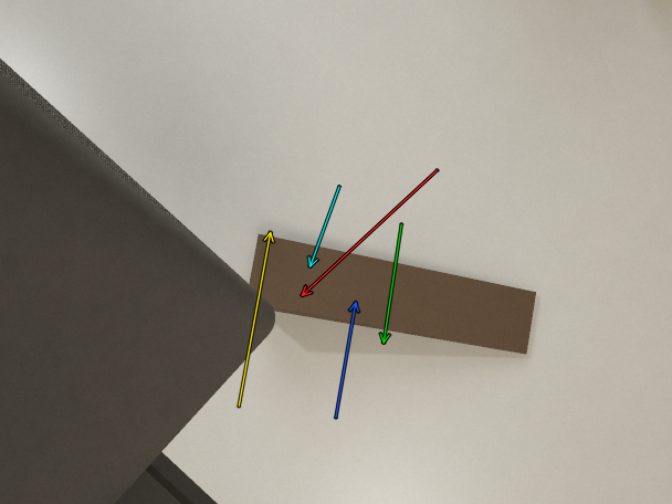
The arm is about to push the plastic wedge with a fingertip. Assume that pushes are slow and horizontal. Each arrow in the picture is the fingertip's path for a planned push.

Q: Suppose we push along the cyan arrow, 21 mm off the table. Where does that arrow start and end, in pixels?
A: From [339, 186] to [310, 266]

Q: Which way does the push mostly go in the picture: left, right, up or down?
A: down

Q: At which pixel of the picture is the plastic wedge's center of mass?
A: [359, 291]

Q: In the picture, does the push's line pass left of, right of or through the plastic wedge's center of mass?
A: Left of it

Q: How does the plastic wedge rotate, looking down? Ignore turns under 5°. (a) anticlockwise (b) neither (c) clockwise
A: a
